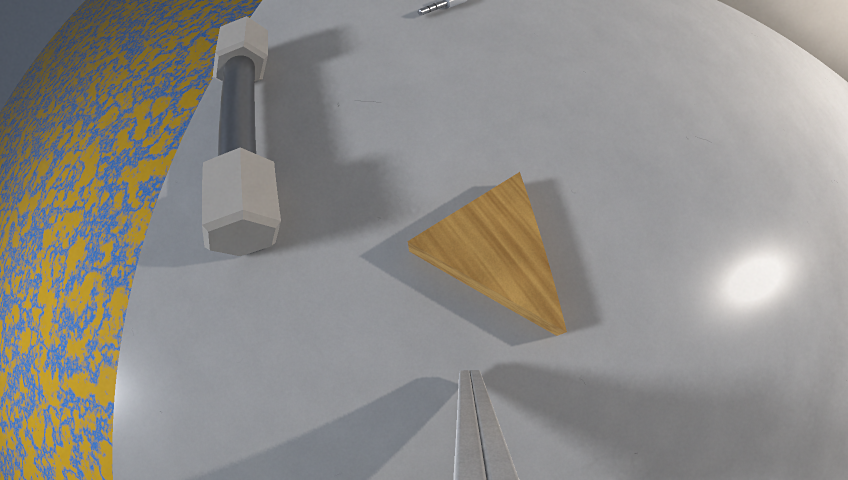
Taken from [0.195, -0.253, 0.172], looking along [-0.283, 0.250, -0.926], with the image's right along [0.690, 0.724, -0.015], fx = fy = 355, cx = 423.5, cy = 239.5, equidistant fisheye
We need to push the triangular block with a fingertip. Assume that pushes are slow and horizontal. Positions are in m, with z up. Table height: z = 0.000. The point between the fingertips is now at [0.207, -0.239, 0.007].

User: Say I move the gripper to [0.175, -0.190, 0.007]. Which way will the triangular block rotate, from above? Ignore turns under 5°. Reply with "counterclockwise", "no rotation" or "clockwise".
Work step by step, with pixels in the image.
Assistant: The push goes from [468, 375] to [491, 257].
In the image, it goes mostly up.
The center of mass is at [497, 249].
The push's line passes through the center of mass.
Pushing up, through the center of mass, slides it with almost no turn.
Answer: no rotation

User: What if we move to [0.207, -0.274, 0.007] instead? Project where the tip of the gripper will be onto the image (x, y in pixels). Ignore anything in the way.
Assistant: [413, 427]

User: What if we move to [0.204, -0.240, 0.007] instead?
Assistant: [462, 371]
